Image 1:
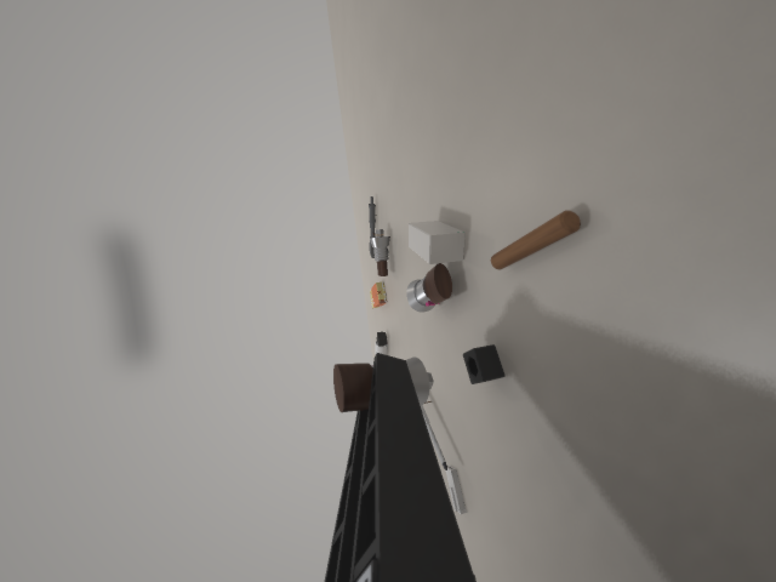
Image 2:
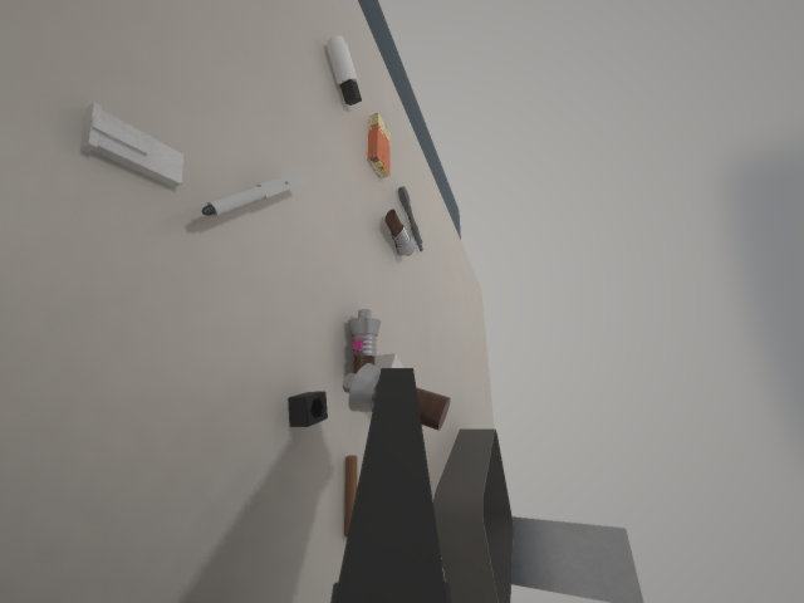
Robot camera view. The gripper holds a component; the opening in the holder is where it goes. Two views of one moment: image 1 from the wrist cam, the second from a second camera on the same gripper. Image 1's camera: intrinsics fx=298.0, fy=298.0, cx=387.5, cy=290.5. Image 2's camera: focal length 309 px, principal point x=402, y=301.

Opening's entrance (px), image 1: x=472, y=366
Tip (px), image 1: x=428, y=380
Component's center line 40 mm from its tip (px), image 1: x=357, y=385
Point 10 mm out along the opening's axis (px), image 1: x=453, y=370
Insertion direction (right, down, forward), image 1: [0.97, -0.13, 0.22]
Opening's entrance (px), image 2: x=317, y=408
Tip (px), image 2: x=347, y=381
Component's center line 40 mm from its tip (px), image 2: x=425, y=406
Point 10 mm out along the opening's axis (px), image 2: x=333, y=407
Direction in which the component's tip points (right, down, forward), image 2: [-0.92, -0.19, 0.33]
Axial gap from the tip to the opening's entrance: 20.0 mm
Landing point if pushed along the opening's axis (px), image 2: x=314, y=384
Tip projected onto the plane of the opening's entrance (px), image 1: x=463, y=373
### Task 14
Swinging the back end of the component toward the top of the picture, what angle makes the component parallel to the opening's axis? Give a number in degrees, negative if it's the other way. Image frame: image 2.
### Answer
+19
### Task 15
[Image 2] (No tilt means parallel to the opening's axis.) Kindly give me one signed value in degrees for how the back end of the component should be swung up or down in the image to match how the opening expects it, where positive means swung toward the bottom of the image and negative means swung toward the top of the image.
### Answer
-19°
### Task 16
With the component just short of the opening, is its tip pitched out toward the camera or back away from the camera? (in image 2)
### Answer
Out toward the camera
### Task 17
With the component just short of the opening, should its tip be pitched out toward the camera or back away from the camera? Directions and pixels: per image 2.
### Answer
Back away from the camera
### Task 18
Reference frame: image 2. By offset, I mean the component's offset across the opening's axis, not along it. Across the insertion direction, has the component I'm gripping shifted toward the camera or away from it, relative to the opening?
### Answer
It has shifted toward the camera.
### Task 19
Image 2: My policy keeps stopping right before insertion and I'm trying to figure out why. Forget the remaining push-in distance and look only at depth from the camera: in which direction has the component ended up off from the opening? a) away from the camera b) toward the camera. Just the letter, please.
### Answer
b
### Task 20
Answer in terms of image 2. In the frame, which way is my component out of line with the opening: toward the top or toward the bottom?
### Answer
top
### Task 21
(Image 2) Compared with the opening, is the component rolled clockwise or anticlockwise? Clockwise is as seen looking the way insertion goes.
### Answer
Anticlockwise
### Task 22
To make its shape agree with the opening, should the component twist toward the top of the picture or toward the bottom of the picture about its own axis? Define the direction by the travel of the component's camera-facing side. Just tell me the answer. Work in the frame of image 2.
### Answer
Up
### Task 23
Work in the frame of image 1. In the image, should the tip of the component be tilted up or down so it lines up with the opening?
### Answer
up
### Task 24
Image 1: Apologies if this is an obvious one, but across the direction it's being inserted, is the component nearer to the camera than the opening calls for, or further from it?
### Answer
further
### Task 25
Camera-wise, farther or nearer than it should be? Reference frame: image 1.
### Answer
Farther
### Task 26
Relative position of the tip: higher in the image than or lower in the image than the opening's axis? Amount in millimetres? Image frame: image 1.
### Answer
Lower, 2.2 mm
